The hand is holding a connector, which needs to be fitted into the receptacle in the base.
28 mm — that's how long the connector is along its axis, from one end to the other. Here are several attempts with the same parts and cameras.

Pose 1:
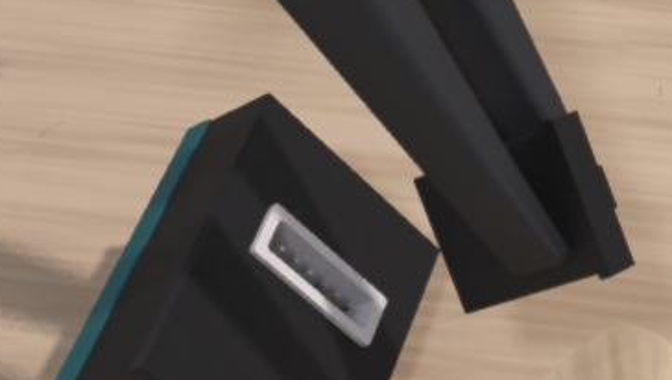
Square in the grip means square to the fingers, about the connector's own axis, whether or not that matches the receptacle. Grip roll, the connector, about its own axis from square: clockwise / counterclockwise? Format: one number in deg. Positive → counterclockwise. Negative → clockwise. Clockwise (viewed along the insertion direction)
-18

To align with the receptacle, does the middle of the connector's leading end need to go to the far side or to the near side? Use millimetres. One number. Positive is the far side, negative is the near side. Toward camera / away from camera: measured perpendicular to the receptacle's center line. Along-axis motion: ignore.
-1

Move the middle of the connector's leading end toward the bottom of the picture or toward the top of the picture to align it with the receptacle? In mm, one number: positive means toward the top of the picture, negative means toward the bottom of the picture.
2

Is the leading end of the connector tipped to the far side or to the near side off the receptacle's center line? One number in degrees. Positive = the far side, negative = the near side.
1

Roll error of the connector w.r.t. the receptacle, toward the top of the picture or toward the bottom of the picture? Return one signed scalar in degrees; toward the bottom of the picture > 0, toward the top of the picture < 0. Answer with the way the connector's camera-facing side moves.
-35

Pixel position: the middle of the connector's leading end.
(449, 242)

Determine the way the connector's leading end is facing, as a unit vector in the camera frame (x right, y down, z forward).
[-0.75, 0.20, 0.63]

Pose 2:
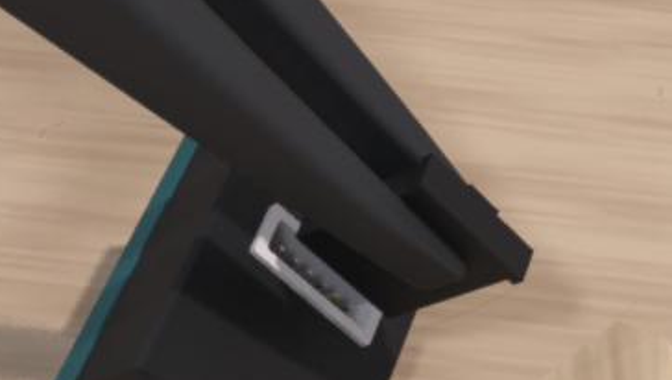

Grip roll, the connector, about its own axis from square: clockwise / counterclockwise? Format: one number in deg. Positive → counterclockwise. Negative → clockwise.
0

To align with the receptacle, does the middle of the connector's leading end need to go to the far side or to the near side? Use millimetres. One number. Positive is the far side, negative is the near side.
0

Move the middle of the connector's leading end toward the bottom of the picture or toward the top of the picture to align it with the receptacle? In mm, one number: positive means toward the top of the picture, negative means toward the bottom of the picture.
0

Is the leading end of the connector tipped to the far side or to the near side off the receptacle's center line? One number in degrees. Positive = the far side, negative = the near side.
0

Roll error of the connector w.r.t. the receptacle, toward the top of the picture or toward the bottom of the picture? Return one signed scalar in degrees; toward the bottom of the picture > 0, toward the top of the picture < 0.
0

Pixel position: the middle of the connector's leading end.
(348, 266)

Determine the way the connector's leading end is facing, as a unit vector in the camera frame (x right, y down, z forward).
[-0.75, 0.21, 0.62]

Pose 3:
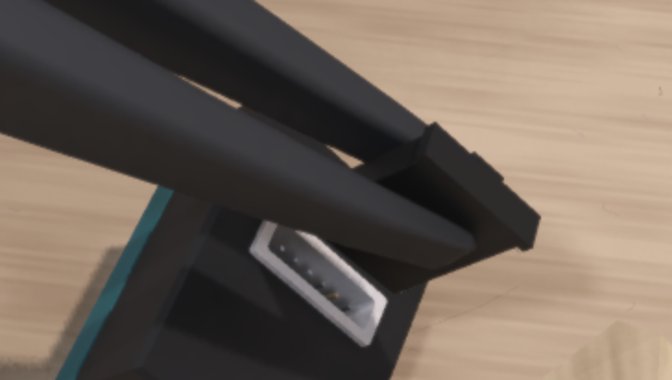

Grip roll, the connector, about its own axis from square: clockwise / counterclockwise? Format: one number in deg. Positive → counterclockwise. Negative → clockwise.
-9

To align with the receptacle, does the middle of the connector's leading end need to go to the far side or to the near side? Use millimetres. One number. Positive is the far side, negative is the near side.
2

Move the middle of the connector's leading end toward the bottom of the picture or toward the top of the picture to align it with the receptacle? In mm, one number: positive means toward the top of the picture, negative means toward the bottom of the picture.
-3

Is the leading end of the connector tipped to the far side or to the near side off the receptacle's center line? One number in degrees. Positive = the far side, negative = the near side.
-2

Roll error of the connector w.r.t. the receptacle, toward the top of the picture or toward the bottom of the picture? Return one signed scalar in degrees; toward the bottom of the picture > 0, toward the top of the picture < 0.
3

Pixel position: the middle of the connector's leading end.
(350, 243)

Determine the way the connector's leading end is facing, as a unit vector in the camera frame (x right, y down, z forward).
[-0.76, 0.25, 0.60]

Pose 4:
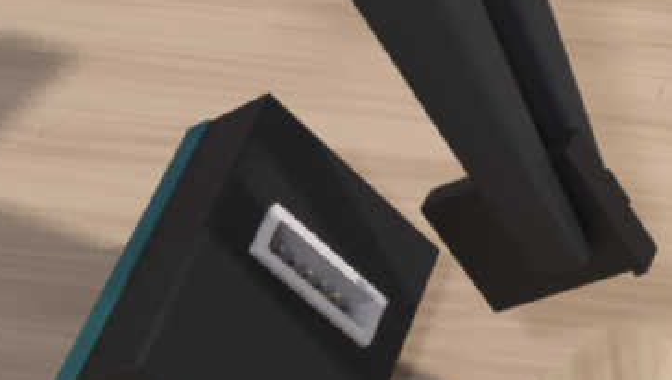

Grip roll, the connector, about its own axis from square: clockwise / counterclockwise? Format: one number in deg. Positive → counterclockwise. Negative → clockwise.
5

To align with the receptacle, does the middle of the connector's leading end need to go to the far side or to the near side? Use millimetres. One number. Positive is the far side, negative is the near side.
-9

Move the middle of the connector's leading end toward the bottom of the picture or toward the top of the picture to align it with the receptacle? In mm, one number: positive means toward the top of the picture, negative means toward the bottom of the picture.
4

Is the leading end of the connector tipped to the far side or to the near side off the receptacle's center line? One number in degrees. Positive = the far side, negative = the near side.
-5

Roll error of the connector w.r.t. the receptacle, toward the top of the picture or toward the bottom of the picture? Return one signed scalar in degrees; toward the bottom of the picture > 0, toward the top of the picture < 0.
-11

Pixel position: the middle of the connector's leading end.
(463, 252)

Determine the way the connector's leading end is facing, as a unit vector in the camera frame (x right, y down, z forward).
[-0.80, 0.23, 0.55]

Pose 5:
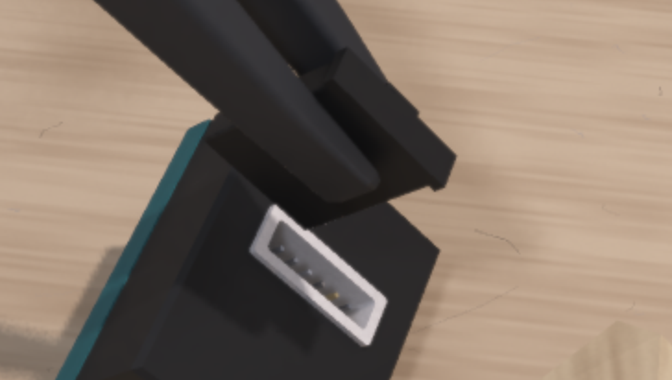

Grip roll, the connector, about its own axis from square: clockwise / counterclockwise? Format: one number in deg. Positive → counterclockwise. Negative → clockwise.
7

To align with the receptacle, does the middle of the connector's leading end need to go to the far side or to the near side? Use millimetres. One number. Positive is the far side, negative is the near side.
13

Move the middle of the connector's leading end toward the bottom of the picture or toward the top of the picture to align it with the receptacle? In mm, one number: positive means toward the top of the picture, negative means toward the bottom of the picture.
-17

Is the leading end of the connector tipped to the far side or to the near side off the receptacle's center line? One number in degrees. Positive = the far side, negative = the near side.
-1

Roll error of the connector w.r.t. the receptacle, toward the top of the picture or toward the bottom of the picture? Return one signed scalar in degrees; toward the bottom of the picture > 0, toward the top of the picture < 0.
1

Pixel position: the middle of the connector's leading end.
(260, 173)

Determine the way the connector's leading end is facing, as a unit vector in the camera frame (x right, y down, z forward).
[-0.77, 0.20, 0.60]

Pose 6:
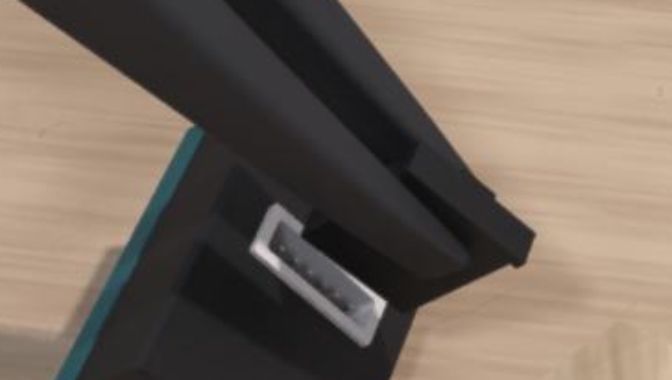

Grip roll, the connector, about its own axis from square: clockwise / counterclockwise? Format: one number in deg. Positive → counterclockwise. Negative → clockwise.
0

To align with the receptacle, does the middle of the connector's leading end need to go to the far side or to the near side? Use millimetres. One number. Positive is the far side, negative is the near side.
0

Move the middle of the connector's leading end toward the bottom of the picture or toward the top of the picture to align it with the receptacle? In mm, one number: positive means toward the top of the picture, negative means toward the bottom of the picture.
0

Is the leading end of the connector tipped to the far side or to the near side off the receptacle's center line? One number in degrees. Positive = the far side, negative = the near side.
4

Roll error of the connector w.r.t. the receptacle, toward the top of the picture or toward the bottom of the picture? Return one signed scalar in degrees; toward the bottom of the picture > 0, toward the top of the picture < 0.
0

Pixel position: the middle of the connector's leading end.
(357, 263)

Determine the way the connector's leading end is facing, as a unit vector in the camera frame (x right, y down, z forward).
[-0.68, 0.27, 0.68]
